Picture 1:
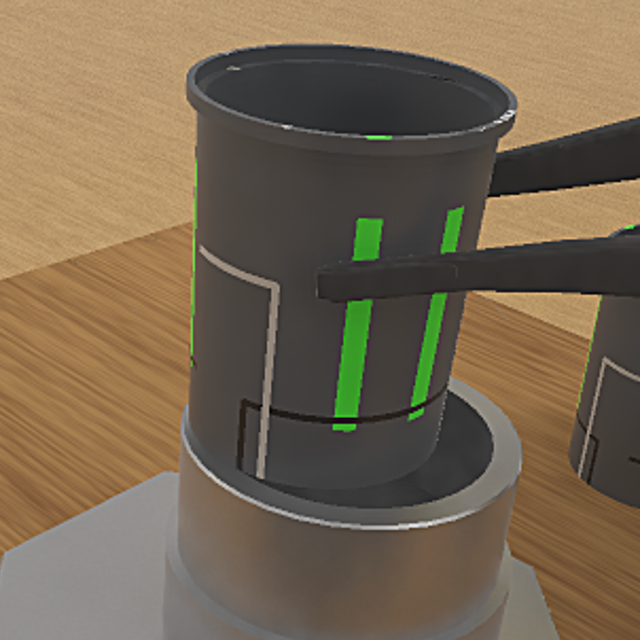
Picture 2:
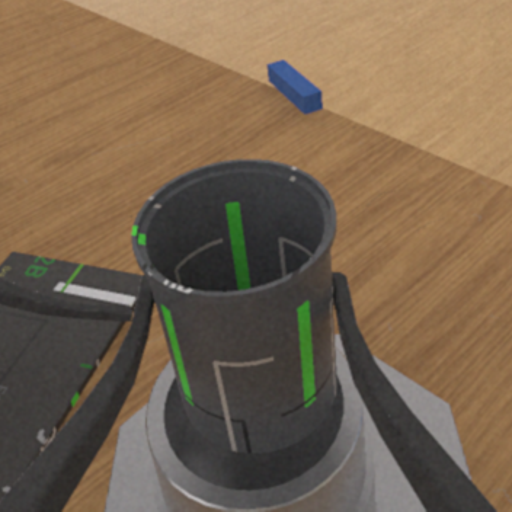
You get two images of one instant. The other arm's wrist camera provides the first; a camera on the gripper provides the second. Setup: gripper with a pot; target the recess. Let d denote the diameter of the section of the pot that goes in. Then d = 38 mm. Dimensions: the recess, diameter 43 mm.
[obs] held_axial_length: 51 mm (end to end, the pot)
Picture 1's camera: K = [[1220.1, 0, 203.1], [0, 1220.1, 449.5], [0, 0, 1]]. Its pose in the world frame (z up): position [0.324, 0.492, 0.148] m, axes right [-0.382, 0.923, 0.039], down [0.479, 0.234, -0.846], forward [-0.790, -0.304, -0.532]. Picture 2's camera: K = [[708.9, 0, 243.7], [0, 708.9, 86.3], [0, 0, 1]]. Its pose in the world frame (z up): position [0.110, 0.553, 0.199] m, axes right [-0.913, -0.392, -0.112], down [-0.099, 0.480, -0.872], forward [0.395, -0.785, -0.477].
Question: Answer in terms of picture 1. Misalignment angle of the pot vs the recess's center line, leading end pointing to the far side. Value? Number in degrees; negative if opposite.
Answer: 0
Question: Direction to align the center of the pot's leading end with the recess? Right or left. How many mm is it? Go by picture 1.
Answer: 5.9 mm right
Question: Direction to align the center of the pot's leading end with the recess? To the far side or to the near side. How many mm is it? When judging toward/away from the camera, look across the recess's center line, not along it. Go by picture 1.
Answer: 0.6 mm to the near side
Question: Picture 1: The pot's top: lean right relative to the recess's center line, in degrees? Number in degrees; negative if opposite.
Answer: 1
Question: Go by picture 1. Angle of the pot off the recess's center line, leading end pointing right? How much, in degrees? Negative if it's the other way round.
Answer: -1
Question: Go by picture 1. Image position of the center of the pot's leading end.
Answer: [312, 419]
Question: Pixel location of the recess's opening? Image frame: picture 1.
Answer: [350, 427]
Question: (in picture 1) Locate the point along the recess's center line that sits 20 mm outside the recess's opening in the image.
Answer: [365, 308]
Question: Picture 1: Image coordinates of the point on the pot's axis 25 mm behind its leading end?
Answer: [329, 268]
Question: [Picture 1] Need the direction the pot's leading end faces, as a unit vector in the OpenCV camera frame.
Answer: [-0.05, 0.84, 0.53]
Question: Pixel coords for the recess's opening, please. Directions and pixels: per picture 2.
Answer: [253, 401]
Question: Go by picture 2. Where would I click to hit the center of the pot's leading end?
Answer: [258, 380]
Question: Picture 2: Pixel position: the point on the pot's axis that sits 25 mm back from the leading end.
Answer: [247, 307]
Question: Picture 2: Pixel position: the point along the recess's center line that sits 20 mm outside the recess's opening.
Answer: [243, 343]
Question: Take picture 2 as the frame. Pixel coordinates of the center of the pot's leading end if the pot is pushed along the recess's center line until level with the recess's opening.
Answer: [258, 381]
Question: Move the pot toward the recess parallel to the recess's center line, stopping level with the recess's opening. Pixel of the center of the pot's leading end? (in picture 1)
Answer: [312, 421]
